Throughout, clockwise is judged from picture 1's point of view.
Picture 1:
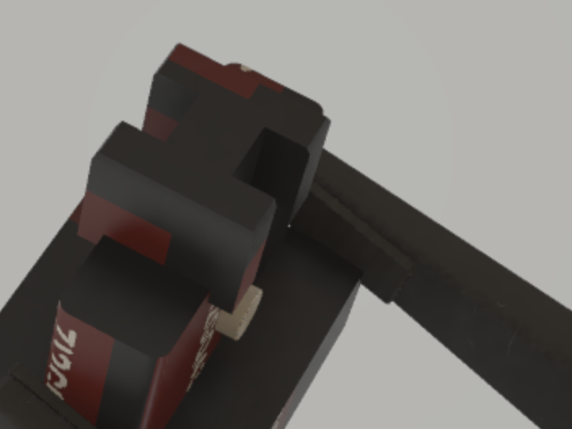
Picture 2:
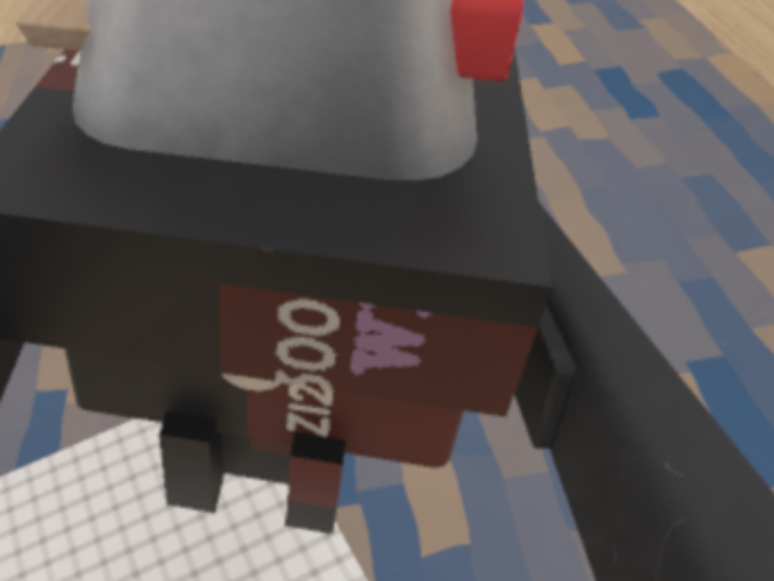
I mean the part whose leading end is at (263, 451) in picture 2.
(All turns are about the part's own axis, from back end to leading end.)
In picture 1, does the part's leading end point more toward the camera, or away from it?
Toward
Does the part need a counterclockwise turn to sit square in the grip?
No
